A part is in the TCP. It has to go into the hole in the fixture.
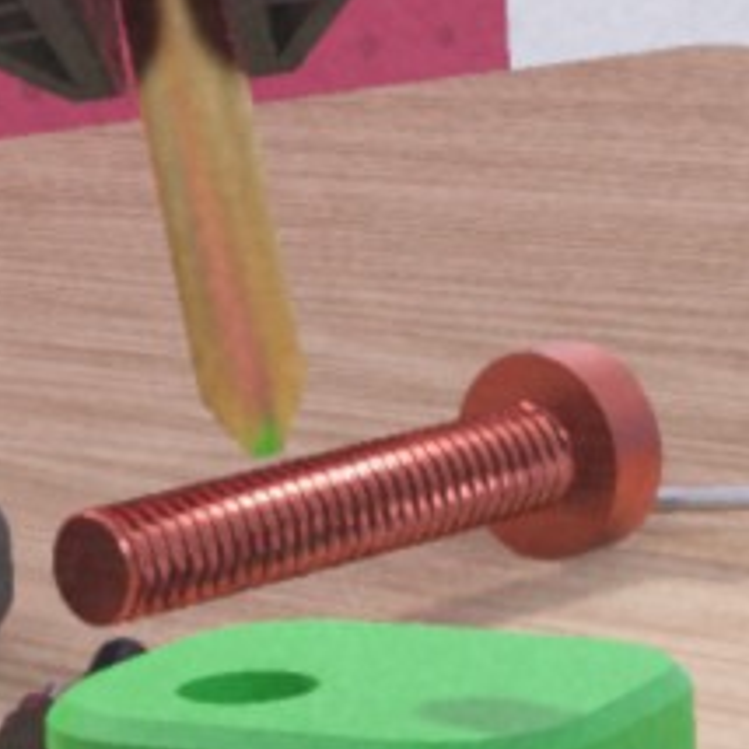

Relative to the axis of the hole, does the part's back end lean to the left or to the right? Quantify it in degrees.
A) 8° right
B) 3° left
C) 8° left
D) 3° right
C
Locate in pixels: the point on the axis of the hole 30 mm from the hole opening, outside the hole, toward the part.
(218, 187)
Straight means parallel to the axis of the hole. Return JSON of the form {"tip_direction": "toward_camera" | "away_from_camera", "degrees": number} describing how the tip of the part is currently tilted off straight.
{"tip_direction": "toward_camera", "degrees": 4}
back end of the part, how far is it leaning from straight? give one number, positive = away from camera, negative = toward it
+4°
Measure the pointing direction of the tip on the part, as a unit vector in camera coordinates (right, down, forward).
[0.20, 0.98, 0.06]
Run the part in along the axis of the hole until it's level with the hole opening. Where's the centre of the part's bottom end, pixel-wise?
(279, 675)
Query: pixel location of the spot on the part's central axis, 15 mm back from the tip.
(216, 208)
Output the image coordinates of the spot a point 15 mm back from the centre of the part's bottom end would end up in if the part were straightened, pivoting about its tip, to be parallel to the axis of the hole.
(252, 205)
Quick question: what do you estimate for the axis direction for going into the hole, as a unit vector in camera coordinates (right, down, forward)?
[0.05, 0.99, 0.13]
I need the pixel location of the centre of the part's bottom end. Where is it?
(267, 454)
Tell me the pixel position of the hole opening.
(248, 687)
